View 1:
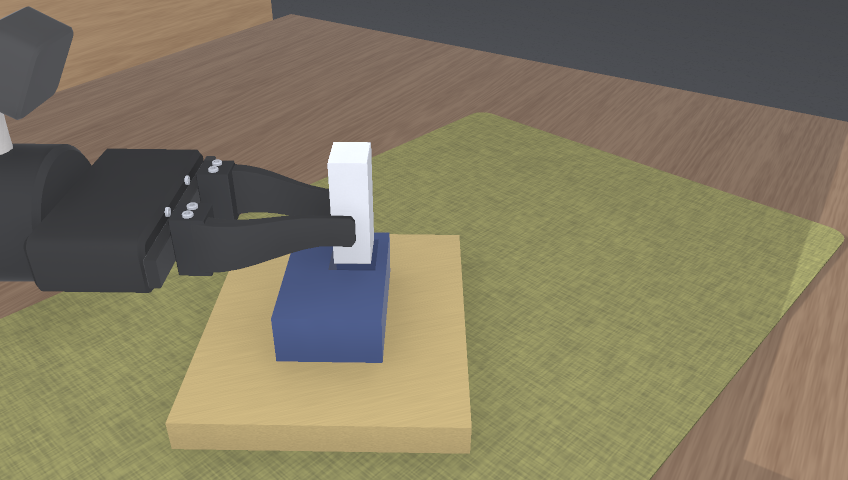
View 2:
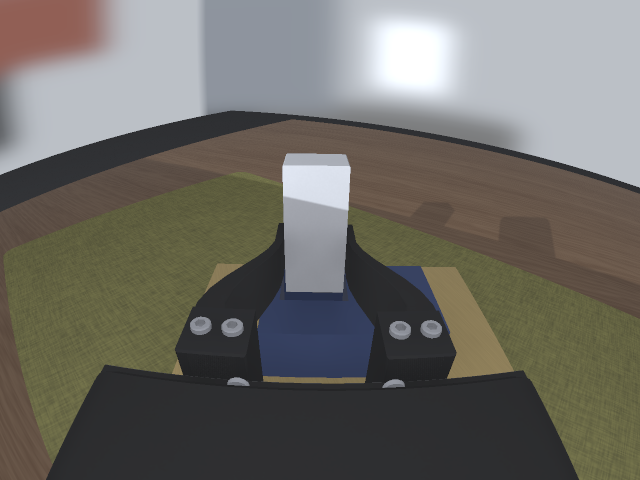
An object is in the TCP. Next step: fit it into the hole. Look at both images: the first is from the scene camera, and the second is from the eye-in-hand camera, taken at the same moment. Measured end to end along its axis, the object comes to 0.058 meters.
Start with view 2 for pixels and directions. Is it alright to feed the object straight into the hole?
Yes. It's lined up and straight, so slide it straight in.
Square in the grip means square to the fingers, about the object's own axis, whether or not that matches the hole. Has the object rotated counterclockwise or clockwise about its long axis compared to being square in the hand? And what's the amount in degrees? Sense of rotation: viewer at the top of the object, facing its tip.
0°
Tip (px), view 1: x=354, y=250
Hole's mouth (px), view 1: x=354, y=254
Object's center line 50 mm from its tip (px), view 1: x=350, y=166
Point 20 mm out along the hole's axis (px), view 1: x=352, y=222
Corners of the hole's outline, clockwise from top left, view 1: x=334, y=238, x=378, y=239, x=375, y=270, x=328, y=269
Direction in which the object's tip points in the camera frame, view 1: [-0.01, 0.85, 0.52]
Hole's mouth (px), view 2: x=314, y=284
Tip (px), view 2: x=314, y=280
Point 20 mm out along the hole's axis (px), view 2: x=314, y=247
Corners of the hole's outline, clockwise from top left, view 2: x=283, y=270, x=344, y=271, x=348, y=300, x=279, y=299
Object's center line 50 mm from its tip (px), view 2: x=316, y=178
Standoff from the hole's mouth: 2.2 mm
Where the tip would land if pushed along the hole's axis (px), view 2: x=314, y=284
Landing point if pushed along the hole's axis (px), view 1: x=354, y=254
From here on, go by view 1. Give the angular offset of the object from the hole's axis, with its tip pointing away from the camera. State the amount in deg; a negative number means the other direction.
0
